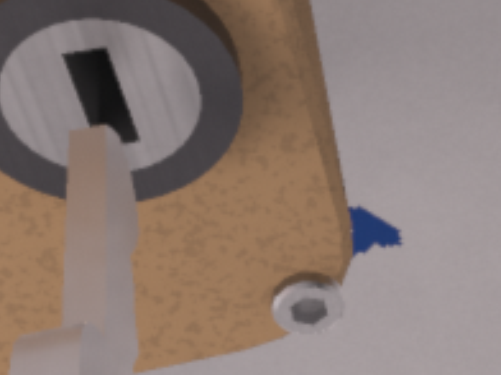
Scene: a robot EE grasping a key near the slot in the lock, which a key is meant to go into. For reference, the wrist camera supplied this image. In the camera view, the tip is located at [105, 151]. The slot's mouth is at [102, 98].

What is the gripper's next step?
It's lined up and straight, so guide it straight in.
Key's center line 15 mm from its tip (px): [104, 270]
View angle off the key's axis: 33.2°
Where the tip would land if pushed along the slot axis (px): [105, 96]
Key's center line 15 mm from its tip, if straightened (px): [104, 270]
